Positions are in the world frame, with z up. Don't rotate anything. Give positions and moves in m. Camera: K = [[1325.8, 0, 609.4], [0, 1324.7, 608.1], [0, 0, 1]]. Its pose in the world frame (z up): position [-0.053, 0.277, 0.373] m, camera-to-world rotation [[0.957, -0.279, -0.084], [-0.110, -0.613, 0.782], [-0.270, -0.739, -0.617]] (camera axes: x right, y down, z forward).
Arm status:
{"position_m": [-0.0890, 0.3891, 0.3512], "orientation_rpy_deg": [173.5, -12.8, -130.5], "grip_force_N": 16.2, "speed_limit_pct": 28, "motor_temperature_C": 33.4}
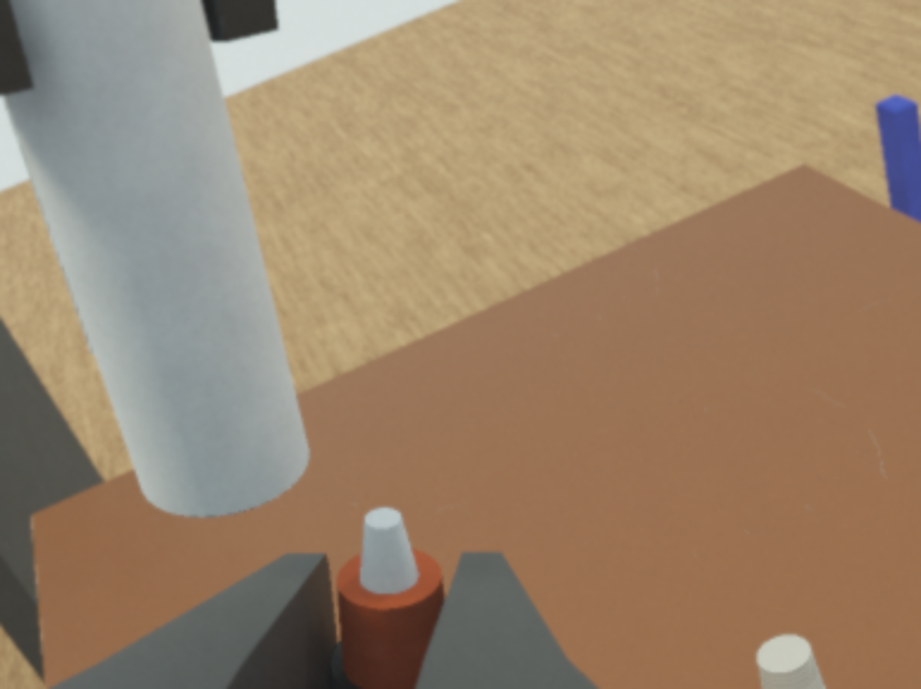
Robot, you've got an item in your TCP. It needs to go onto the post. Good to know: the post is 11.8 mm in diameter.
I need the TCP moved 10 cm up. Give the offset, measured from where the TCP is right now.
[0.0000, 0.0000, 0.1000]

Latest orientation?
[173.5, -12.8, -130.5]

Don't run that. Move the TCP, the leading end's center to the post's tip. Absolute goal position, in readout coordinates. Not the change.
[-0.0757, 0.3850, 0.3431]
